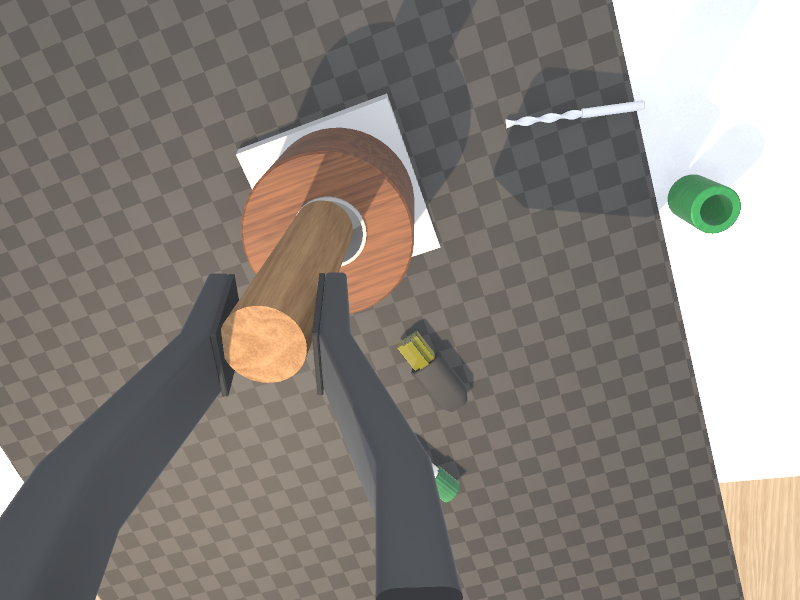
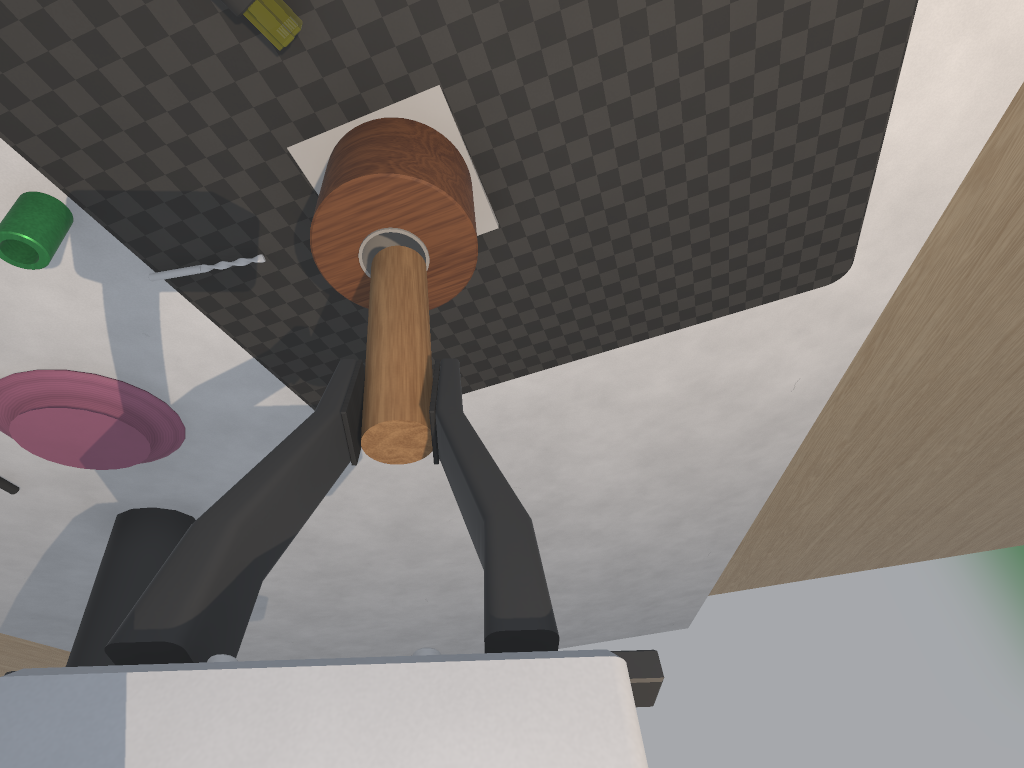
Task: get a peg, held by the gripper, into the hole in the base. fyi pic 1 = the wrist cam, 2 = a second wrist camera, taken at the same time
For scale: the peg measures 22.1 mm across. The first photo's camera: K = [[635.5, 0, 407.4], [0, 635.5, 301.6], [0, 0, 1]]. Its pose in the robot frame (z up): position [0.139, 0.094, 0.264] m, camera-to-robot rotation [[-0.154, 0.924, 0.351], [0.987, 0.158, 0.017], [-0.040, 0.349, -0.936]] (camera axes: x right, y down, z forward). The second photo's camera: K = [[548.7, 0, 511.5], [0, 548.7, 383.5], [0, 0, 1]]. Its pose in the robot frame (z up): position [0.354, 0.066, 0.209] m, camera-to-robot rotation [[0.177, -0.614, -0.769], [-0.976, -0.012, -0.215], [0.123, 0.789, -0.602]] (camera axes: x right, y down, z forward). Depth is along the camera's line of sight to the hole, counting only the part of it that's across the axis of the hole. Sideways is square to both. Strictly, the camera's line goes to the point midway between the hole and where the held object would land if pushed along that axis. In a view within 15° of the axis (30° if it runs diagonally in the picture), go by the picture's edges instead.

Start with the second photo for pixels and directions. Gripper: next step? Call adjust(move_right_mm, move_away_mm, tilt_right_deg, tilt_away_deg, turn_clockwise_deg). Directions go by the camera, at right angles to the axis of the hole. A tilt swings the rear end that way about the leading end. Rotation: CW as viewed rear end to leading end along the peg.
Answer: adjust(-2.2, -2.3, -2, 1, 0)
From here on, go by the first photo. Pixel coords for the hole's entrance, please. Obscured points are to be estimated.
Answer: (329, 233)
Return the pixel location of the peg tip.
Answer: (323, 228)
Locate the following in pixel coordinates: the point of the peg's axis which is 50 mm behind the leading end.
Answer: (295, 282)
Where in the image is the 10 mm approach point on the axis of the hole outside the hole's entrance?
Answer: (326, 242)
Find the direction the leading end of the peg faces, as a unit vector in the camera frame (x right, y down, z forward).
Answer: [0.05, -0.43, 0.90]
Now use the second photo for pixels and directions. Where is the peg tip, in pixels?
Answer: (399, 269)
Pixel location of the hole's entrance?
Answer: (394, 259)
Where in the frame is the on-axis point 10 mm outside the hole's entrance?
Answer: (393, 274)
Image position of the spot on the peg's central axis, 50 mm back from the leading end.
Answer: (399, 353)
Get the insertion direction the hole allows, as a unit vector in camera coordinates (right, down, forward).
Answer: [-0.10, -0.74, 0.67]
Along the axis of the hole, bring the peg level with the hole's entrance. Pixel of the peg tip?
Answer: (399, 265)
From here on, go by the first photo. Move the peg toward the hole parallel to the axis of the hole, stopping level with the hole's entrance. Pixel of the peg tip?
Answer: (324, 226)
